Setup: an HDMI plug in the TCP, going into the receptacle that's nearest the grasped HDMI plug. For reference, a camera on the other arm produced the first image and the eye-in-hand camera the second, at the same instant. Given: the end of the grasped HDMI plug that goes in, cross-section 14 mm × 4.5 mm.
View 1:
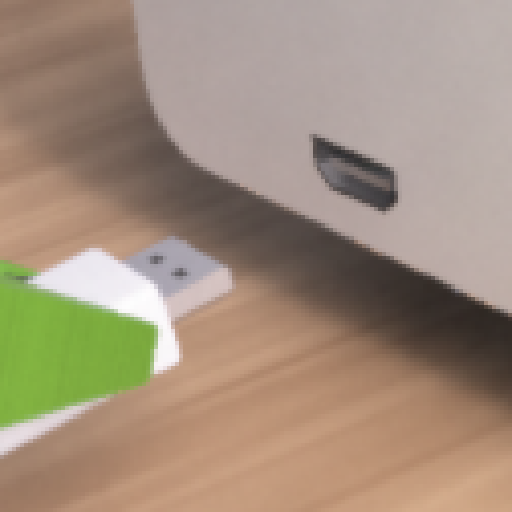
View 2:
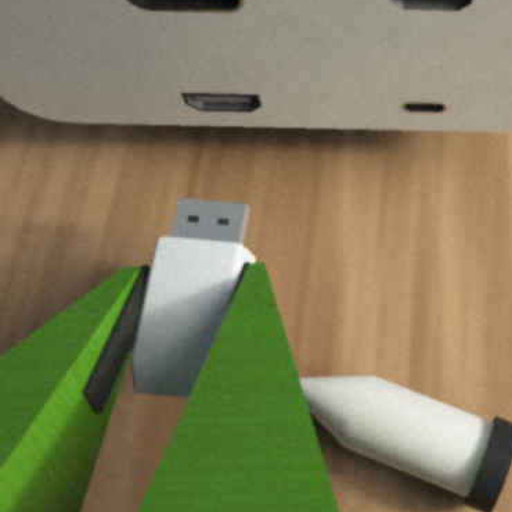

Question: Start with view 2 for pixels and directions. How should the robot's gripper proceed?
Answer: Tilt the HDMI plug's back end 3.8° to the right and 10.1° toward the viewer, pivoting on its tip. Turn it 5.7° clockwise, as seen from its back end. Move the HDMI plug 1.1 mm to the left and 3.3 mm toward the viewer. Then slide it straight in.
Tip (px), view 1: (205,267)
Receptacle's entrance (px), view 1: (354,176)
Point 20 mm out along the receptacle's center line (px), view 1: (217,232)
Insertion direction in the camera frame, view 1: [0.83, -0.27, 0.49]
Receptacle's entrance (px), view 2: (223,102)
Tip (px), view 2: (216,203)
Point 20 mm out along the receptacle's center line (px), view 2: (212,185)
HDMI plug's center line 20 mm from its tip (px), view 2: (197,299)
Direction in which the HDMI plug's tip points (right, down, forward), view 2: [0.11, -0.96, 0.26]
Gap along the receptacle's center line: 22.3 mm
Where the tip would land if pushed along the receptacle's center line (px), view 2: (227,112)
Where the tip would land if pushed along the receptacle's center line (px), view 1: (358,203)
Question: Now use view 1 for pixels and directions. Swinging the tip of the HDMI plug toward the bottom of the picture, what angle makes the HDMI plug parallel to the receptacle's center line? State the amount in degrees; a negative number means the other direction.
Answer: 4.4
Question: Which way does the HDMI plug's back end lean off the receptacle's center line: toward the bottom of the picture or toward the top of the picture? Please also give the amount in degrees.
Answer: 4.4° down
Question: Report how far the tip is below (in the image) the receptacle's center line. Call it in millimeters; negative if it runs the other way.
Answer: 3.1
